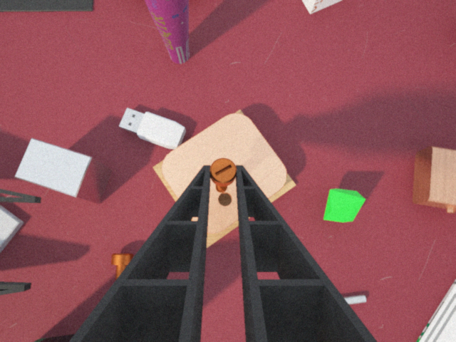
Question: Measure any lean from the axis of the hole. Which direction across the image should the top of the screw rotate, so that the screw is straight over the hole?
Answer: Left
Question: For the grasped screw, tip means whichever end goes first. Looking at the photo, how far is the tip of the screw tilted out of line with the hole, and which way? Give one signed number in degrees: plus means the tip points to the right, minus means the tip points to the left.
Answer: -2°
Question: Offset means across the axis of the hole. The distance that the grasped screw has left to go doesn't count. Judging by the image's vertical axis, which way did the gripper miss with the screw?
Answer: Up
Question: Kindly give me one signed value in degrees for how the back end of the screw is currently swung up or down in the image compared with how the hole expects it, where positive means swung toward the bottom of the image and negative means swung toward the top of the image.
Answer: -7°
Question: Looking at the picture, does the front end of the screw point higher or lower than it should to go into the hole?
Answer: lower
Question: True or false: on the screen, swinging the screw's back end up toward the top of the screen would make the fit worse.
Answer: True
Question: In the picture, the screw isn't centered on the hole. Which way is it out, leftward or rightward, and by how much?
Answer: Leftward, 2.0 mm
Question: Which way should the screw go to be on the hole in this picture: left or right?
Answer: right
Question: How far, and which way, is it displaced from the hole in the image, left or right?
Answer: 2.0 mm left
